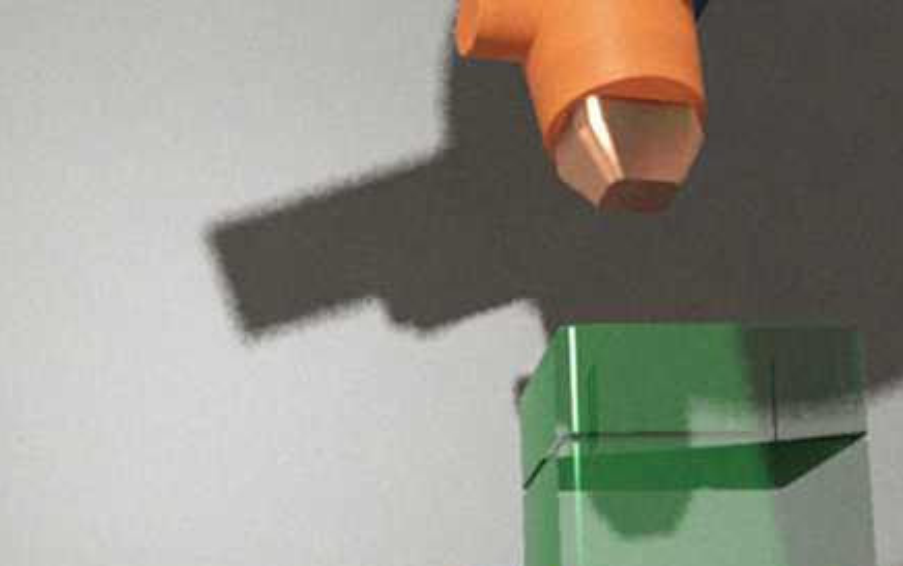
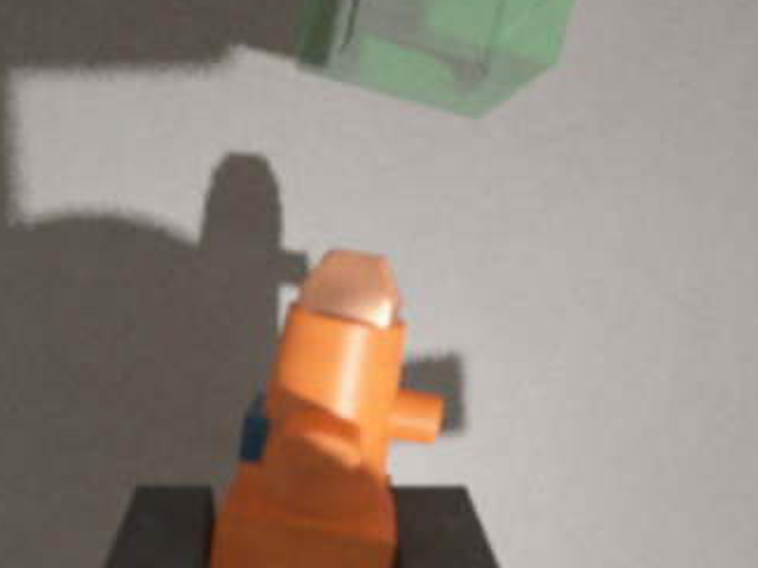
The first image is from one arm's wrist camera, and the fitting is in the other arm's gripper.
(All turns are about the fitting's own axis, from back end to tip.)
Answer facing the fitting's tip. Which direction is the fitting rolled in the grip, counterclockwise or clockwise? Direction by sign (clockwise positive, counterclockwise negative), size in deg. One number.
6
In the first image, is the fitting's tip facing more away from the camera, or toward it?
toward
